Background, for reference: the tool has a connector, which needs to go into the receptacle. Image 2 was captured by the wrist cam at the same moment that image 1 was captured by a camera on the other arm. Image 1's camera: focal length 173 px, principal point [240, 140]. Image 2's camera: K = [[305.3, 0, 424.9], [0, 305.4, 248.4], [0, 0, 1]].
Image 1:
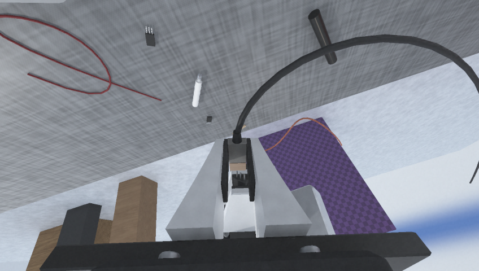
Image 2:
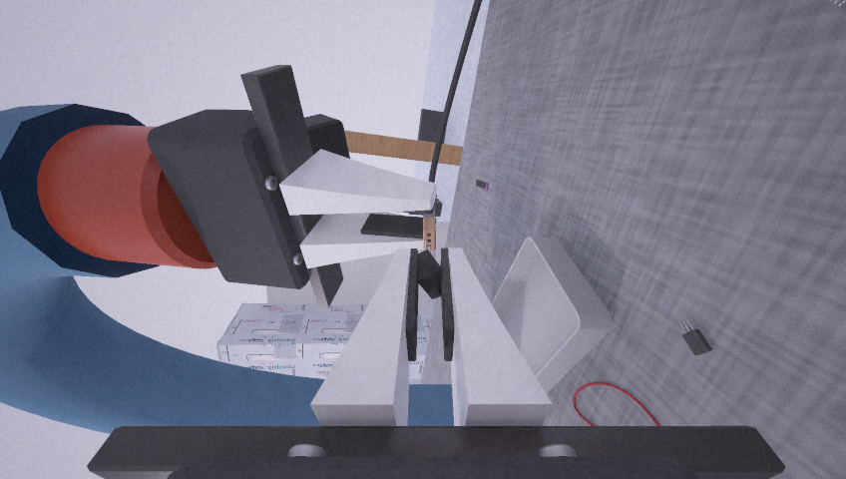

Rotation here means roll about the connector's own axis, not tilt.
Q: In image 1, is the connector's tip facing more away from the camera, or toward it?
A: Toward

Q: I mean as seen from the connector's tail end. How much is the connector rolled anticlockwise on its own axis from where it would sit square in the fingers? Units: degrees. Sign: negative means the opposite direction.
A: 30

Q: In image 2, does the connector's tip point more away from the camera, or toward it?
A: Away

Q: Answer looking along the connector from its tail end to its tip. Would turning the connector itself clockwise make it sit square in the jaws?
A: Yes

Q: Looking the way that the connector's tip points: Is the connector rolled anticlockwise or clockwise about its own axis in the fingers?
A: Anticlockwise

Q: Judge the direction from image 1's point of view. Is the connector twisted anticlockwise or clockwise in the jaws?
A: Clockwise
